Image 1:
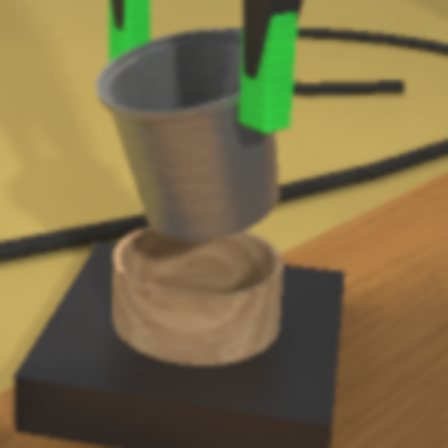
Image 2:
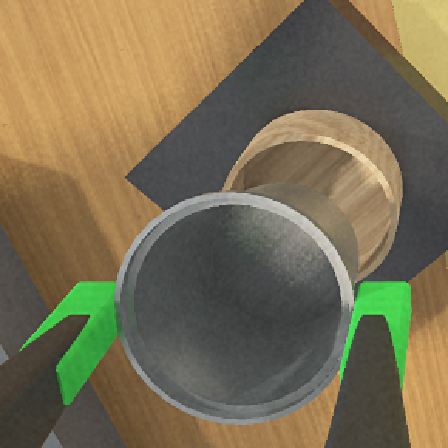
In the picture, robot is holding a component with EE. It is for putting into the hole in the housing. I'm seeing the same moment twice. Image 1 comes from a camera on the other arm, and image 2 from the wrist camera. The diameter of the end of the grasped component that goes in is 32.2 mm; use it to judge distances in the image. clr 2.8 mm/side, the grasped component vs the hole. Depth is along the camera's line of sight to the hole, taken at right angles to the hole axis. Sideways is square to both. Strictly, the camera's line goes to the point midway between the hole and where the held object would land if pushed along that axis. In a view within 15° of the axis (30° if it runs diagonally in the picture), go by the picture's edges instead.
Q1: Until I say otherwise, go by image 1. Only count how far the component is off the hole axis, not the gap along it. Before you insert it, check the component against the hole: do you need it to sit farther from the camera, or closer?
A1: Farther
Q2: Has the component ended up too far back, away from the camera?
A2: No
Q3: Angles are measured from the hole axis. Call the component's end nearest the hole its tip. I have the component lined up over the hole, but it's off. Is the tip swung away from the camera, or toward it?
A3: Away from the camera.
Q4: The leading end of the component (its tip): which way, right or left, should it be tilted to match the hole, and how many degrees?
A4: Left, 11°
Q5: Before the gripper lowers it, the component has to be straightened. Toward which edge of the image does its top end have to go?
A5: Right
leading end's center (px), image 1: [211, 199]
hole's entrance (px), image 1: [197, 257]
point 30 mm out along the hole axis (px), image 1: [201, 140]
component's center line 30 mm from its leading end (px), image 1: [189, 87]
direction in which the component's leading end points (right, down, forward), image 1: [0.20, 0.87, 0.44]
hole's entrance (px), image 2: [309, 216]
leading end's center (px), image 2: [284, 256]
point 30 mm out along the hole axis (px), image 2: [280, 286]
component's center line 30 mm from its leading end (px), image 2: [243, 301]
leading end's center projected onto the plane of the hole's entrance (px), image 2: [299, 222]
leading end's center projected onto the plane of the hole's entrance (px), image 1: [209, 259]
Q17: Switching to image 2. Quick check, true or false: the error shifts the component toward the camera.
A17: False
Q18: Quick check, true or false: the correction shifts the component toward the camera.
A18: True
